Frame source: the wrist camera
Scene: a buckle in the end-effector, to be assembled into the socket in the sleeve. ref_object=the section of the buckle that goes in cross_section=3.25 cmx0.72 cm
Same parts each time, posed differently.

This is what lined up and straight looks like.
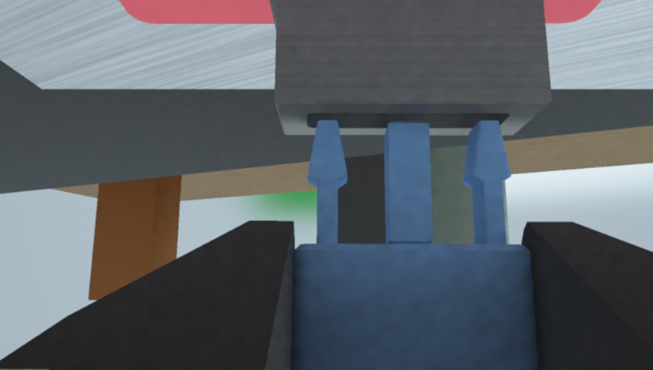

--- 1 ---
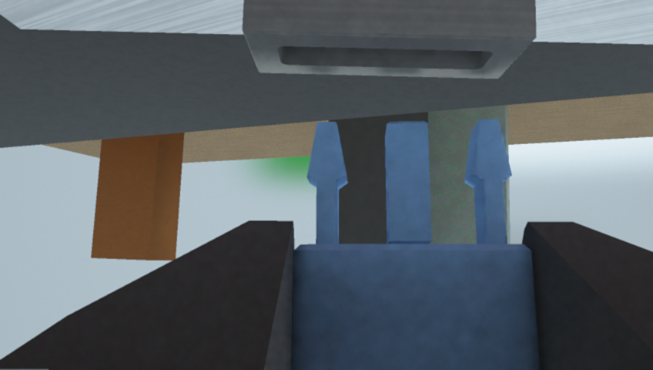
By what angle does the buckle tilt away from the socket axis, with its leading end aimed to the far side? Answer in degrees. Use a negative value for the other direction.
3
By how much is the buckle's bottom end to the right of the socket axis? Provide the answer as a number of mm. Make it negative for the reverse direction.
3.8
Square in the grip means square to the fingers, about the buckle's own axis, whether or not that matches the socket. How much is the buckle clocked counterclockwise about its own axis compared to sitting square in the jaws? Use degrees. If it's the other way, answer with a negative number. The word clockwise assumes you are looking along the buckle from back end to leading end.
3
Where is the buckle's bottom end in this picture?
(405, 127)
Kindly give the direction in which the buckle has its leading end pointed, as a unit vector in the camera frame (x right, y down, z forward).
[0.00, -0.98, 0.20]

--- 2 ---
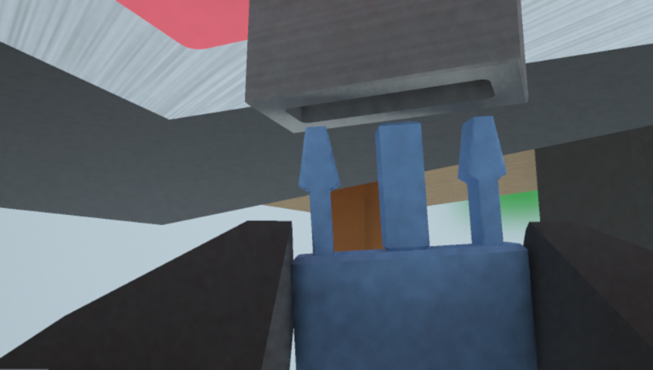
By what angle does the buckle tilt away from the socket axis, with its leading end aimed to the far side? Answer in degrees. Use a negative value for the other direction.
-9
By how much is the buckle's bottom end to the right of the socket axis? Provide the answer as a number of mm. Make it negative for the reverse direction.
1.8
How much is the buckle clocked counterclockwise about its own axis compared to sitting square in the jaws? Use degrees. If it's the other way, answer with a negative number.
0
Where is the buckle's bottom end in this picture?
(396, 125)
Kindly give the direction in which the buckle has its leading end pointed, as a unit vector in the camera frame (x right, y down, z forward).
[-0.06, -1.00, 0.07]

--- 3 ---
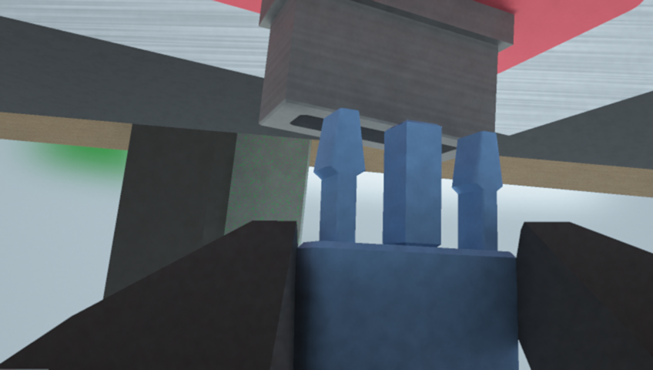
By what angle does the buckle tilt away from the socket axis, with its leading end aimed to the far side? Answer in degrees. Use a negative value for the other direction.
-2
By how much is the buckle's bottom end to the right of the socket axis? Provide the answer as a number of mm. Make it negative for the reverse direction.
6.3
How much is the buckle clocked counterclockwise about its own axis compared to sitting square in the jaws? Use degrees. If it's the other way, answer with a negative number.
-23
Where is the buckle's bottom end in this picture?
(412, 126)
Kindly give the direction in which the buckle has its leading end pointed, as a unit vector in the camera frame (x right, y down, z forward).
[0.04, -0.99, 0.16]

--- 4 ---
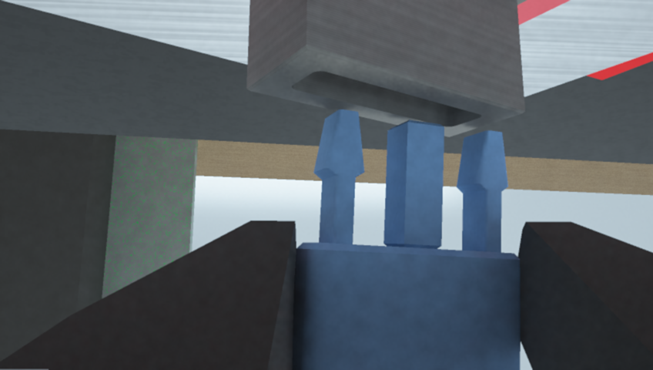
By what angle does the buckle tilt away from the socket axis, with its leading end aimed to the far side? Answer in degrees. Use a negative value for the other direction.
-4
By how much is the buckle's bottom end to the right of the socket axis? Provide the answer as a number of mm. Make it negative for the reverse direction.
3.3
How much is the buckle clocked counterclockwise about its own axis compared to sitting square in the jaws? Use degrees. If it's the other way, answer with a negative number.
-20
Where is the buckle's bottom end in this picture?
(415, 126)
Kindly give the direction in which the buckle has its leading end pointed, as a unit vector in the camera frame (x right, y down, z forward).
[0.05, -0.99, 0.12]

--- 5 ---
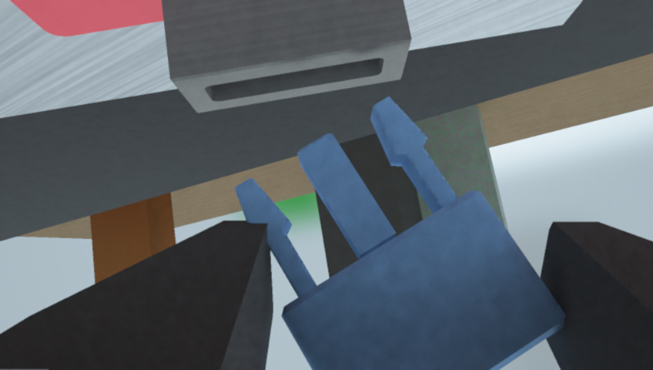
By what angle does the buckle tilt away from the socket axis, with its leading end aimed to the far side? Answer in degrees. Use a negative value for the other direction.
1
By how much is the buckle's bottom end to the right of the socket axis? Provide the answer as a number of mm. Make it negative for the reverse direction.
1.3
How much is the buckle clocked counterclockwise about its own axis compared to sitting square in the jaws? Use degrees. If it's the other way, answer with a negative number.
0
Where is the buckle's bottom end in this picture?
(314, 147)
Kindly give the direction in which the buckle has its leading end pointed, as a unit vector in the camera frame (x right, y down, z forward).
[-0.52, -0.83, 0.19]
